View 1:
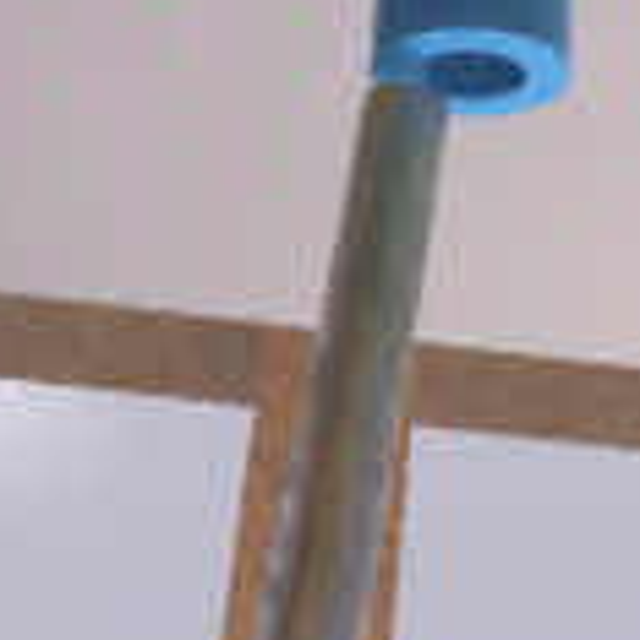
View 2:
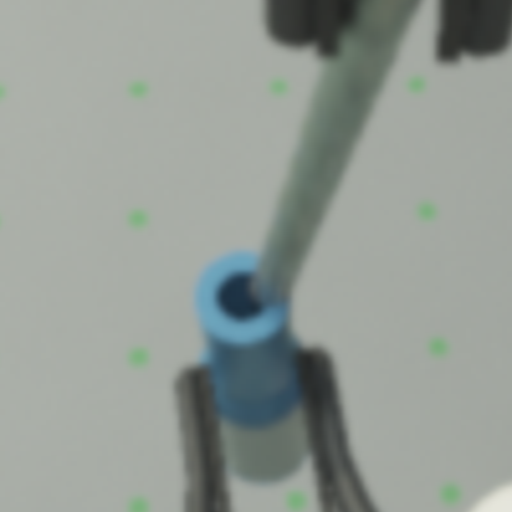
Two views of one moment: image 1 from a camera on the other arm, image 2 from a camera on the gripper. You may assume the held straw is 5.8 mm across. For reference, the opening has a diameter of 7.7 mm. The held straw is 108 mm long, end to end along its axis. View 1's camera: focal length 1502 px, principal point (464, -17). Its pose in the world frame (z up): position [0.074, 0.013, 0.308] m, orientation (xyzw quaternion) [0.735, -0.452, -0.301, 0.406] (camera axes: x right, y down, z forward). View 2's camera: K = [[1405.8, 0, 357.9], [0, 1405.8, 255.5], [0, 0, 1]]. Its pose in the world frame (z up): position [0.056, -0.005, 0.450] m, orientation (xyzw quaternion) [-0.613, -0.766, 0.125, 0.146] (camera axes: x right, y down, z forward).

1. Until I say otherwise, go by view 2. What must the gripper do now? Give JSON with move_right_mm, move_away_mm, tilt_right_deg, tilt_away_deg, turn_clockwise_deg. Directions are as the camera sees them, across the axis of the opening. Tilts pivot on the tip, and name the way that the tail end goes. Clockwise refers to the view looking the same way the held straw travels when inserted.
{"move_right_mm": -4.1, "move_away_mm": -0.1, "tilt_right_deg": -6, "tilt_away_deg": 7, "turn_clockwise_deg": 0}
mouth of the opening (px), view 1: (470, 75)
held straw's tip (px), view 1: (407, 104)
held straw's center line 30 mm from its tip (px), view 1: (323, 565)
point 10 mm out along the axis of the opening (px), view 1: (466, 215)
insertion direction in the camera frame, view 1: [0.03, -0.87, 0.49]
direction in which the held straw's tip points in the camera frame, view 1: [0.13, -0.80, 0.59]
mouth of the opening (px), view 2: (242, 296)
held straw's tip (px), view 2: (271, 286)
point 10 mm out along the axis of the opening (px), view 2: (238, 271)
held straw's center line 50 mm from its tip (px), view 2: (315, 171)
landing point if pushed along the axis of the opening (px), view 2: (271, 292)
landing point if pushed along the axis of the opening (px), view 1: (409, 72)
